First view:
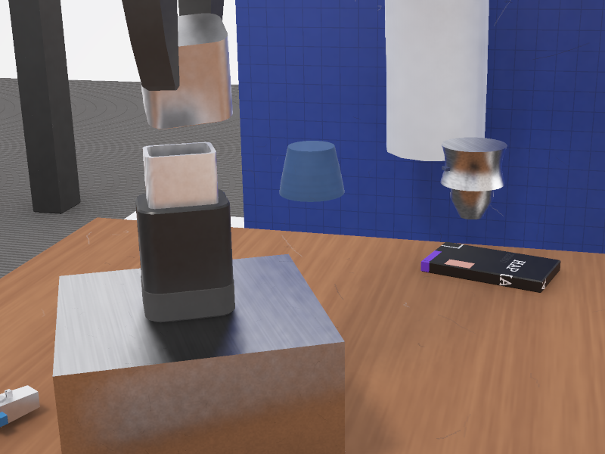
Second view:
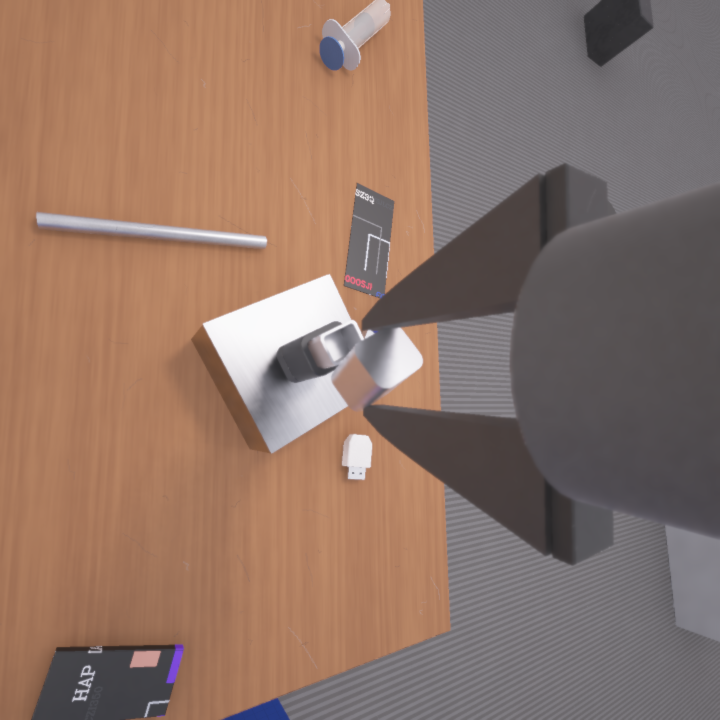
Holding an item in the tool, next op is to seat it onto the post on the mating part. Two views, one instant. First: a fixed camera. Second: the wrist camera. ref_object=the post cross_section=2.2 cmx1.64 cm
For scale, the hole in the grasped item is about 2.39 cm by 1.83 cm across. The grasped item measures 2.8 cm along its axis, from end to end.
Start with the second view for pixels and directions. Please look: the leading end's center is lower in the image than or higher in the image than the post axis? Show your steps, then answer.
Leading end at x=362, y=381, post at x=344, y=342
Gap along the axis ≈ 8.9 mm
Pushed straight on, it lands at x=353, y=383
Its miss has a component of 42.0 px toward the bottom of the picture
Scale that way ≈ 2.04 px/mm
Offset = 42.0 / 2.04 = 20.6 mm
=> lower
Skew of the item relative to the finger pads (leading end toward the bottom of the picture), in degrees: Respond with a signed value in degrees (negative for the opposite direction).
24
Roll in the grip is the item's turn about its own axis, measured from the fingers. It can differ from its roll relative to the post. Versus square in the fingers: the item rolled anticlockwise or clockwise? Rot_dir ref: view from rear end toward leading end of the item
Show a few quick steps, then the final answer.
Across its leading end, its midline runs from x=348, y=362 to x=376, y=401
Square in the fingers, that would run from x=357, y=360 to x=367, y=404
So it's rolled about 27° anticlockwise
=> anticlockwise
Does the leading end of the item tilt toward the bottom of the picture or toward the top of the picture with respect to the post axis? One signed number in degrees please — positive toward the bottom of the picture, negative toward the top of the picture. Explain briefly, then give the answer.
Leading end at x=362, y=381
20 mm back along its center line: x=381, y=363
If it were straight, that would be at x=386, y=377
The difference has a component of 14.9 px toward the top of the picture
At about 2.33 px/mm, that's 14.9 / 2.33 = 6.4 mm
Its rear end leans asin(6.4 / 20) = 19° that way, so its leading end points toward the bottom of the picture
=> 19
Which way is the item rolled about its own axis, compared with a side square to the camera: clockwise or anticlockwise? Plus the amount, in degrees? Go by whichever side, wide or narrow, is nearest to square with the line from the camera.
10 deg clockwise
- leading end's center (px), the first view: x=188, y=109
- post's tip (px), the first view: x=178, y=149
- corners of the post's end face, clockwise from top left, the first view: x=142, y=146, x=210, y=141, x=217, y=153, x=145, y=158
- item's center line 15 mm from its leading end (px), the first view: x=184, y=68
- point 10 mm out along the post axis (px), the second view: x=354, y=338
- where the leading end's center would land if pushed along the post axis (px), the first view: x=189, y=135
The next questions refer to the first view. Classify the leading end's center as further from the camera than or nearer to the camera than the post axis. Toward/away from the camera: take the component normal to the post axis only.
further
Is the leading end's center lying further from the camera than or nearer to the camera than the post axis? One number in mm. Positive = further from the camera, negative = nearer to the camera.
20.3
